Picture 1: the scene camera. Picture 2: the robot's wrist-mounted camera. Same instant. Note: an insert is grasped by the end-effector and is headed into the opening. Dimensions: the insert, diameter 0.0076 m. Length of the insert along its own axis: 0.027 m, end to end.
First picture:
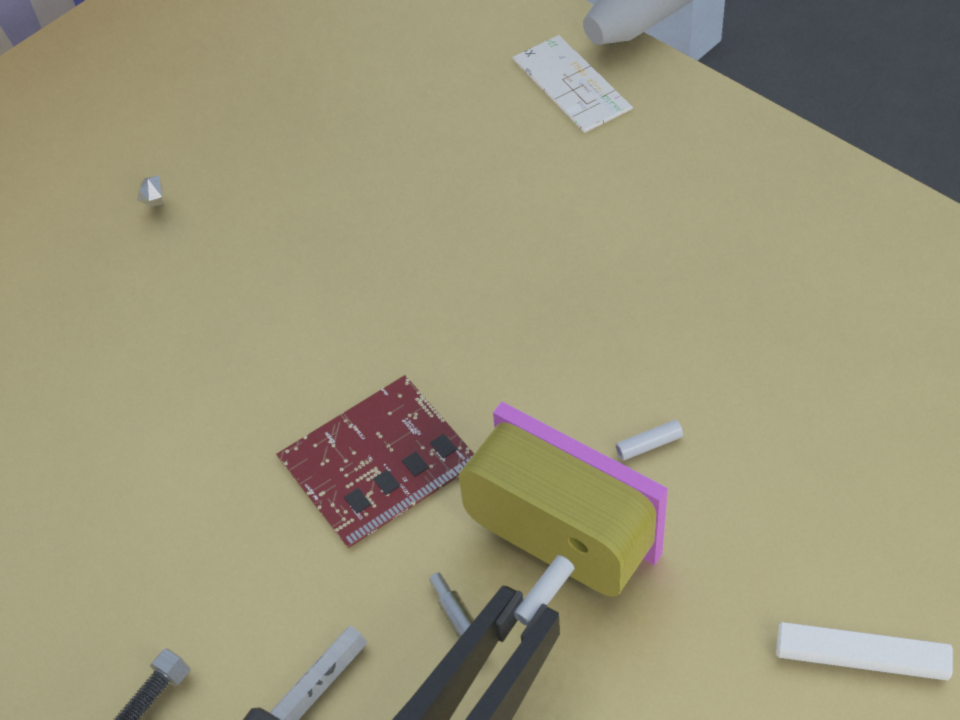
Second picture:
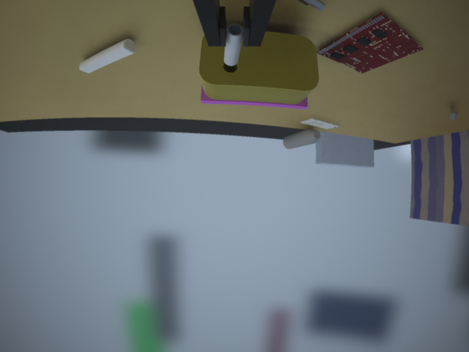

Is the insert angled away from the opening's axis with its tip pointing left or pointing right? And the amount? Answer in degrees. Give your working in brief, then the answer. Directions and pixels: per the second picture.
Tip at [230, 60]
20 mm back along its center line: [234, 38]
If it were straight, that would be at [232, 39]
The difference has a component of 2.0 px right
At about 2.18 px/mm, that's 2.0 / 2.18 = 0.9 mm
Its rear end leans asin(0.9 / 20) = 3° that way, so its tip points left
Final answer: 3° left
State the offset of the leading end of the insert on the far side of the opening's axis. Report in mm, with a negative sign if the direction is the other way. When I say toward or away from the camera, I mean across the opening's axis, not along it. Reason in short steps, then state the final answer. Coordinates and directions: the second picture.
The second picture: tip at [230, 60], opening at [230, 66]
The first picture: tip at [565, 562], opening at [578, 545]
Let g be the gap along the axis, d the offset away from the second picture's camera, and s the offset to the right in the second picture
s ≈ 0.0 mm
In the second picture it looks 3.4 mm out along the axis: 0.47 g + 0.88 d = 3.4
In the first picture it looks 7.5 mm out along the axis: 0.91 g + 0.39 d + 0.11 s = 7.5
Solving: g = 8.5 mm, d = -0.7 mm
Final answer: -0.7
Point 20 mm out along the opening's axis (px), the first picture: [548, 587]
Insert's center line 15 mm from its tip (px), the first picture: [541, 594]
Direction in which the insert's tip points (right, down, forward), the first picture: [0.60, -0.69, 0.41]
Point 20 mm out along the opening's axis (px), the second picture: [231, 47]
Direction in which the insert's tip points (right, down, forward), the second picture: [-0.08, 0.07, 0.99]
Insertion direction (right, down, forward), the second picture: [-0.04, 0.03, 1.00]
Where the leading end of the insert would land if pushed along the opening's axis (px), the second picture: [230, 67]
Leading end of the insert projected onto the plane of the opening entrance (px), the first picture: [578, 545]
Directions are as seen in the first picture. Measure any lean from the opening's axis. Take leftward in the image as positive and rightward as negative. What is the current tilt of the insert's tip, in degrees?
-2°
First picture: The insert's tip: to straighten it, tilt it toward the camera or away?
Away, by 3°.
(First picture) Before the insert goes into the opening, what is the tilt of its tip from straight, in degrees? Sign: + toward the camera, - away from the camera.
+3°
